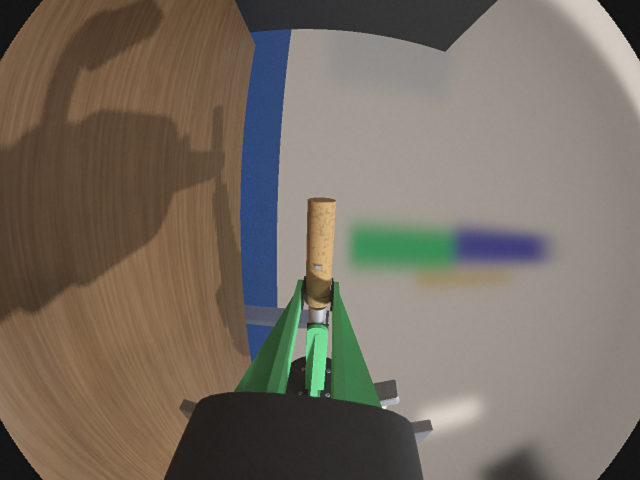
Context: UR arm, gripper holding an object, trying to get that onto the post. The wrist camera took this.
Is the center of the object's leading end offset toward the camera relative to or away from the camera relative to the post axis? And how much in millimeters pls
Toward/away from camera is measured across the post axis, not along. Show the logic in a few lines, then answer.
Leading end at (317, 300), post at (317, 304)
Gap along the axis ≈ 4.0 mm
Pushed straight on, it lands at (317, 304)
Its miss has a component of 0.0 px toward the camera
Scale that way ≈ 0.87 px/mm
Offset = 0.0 / 0.87 = 0.0 mm
=> 0.0 mm
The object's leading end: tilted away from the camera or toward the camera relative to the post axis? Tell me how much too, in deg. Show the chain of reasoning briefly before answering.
If it were straight, the object would be seen about 47° from end-on
It's seen about 55° from end-on
Its rear end leans 55 - 47 = 8° away from the camera, so its leading end points toward the camera
=> toward, 8°
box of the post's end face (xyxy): [308, 298, 326, 310]
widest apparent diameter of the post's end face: 18 px
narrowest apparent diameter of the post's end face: 12 px
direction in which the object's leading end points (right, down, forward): [-0.04, 0.94, 0.35]
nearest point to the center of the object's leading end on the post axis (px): (317, 300)
